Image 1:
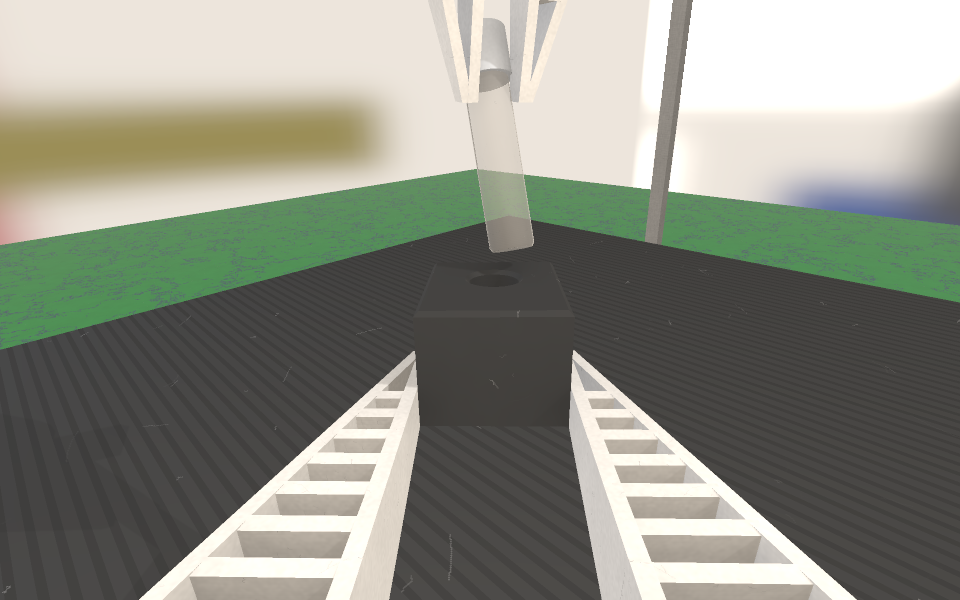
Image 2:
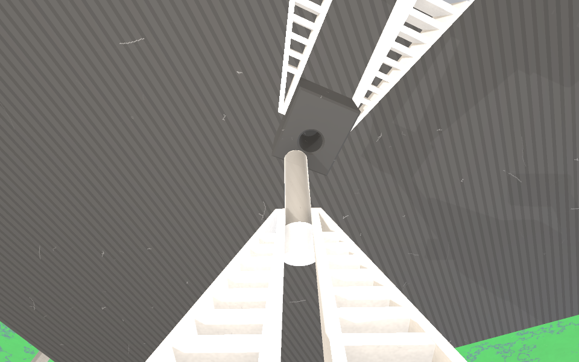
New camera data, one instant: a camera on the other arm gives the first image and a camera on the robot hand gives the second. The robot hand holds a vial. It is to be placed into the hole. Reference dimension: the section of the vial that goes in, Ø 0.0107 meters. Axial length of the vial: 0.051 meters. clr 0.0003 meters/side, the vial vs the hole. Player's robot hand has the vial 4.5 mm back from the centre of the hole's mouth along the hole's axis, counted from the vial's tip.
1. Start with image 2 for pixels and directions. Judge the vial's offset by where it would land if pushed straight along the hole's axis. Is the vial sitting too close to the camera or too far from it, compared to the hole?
Too far

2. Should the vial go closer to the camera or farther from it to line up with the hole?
Closer

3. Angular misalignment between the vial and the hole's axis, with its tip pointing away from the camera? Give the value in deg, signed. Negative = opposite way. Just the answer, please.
-19.7
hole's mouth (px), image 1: (494, 277)
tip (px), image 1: (512, 249)
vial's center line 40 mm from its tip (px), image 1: (485, 81)
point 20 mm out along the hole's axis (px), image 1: (493, 188)
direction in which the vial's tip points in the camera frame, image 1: [0.16, 0.99, 0.03]
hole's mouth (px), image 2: (310, 142)
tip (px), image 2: (295, 157)
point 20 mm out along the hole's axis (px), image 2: (313, 160)
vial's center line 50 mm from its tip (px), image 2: (299, 254)
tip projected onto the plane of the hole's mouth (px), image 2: (295, 153)
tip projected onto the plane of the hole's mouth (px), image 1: (512, 267)
